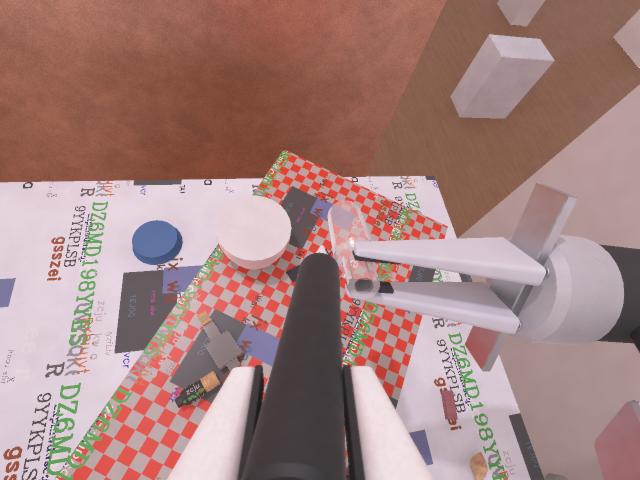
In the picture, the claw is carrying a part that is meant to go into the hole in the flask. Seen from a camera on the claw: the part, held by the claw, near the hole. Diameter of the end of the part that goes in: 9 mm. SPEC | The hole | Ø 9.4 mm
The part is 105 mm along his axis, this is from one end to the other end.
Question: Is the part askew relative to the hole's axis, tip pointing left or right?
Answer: right
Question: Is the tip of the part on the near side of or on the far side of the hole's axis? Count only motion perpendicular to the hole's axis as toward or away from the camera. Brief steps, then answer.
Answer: Tip at [322, 247], hole at [364, 286]
Gap along the axis ≈ 7.5 mm
Pushed straight in, it lands at [321, 239]
Its miss has a component of 53.6 px to the near side
Scale that way ≈ 1.86 px/mm
Offset = 53.6 / 1.86 = 28.8 mm
Final answer: near side
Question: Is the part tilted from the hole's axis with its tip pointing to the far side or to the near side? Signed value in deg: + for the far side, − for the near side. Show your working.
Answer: Tip at [322, 247]
50 mm back along its center line: [315, 302]
If it were straight, that would be at [329, 323]
The difference has a component of 21.5 px to the near side
At about 2.8 px/mm, that's 21.5 / 2.8 = 7.7 mm
Its back end leans asin(7.7 / 50) = 9° that way, so its tip points to the far side
Final answer: 9
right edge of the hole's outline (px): [373, 284]
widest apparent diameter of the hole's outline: 19 px
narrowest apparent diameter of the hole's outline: 16 px
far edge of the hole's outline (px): [365, 293]
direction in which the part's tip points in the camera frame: [0.04, -0.30, 0.95]
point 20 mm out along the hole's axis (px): [371, 311]
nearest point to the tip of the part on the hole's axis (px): [366, 295]
